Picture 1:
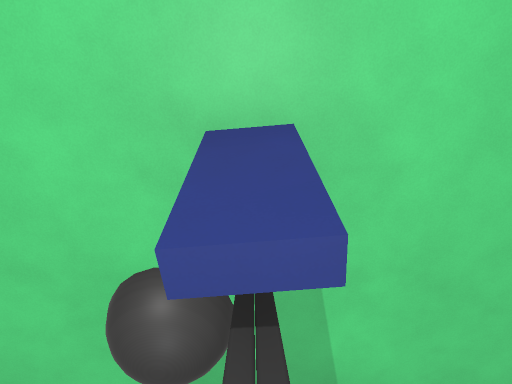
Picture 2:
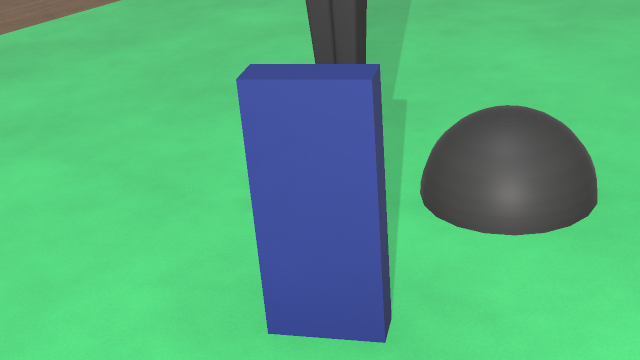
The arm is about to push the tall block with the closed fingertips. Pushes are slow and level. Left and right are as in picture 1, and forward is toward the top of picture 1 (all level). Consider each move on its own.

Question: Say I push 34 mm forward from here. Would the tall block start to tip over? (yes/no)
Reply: yes

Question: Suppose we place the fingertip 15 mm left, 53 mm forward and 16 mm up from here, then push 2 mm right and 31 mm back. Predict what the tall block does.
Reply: It starts to tip over.
